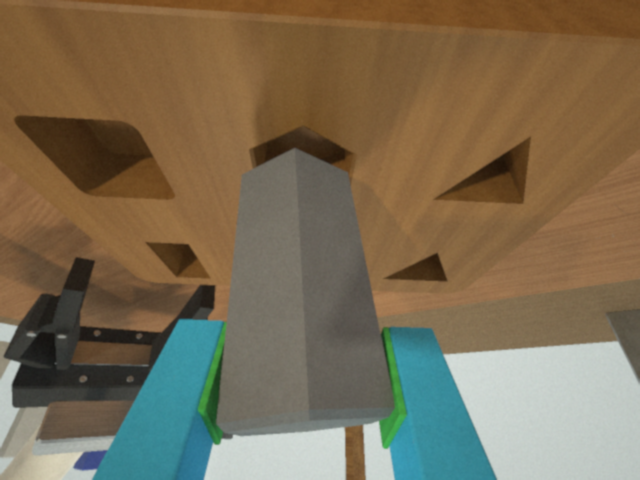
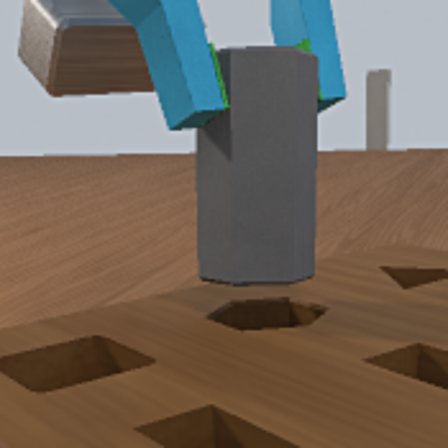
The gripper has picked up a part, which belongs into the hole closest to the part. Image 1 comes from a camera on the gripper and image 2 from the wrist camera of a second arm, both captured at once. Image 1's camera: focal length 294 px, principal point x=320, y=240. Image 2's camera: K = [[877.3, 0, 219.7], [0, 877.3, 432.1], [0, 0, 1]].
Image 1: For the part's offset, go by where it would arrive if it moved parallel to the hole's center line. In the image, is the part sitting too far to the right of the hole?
No
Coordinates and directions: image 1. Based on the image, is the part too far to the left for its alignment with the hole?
Yes
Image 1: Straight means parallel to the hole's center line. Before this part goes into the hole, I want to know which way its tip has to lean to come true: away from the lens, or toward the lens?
Toward the lens
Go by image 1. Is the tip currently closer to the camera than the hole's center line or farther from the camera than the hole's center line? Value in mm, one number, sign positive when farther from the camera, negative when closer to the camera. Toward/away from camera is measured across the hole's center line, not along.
-2.0
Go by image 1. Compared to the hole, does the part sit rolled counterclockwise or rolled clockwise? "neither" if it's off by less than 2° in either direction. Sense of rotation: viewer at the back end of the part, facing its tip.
neither
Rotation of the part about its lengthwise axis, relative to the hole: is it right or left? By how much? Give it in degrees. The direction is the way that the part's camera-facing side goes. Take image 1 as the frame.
0°
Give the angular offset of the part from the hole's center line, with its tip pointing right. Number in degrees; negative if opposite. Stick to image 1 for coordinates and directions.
-6
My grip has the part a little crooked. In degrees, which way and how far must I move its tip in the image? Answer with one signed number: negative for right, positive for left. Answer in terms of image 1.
-6°
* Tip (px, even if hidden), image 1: x=296, y=192
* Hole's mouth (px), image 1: x=303, y=174
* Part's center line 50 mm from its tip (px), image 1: x=305, y=375
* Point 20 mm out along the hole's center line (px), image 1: x=299, y=226
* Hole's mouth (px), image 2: x=267, y=313
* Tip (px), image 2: x=256, y=280
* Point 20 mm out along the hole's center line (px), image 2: x=264, y=242
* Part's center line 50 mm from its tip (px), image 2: x=256, y=89
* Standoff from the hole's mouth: 9.4 mm
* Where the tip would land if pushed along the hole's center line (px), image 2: x=257, y=312
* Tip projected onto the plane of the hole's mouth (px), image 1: x=297, y=168
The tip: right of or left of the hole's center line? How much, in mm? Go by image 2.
Left, 2.6 mm
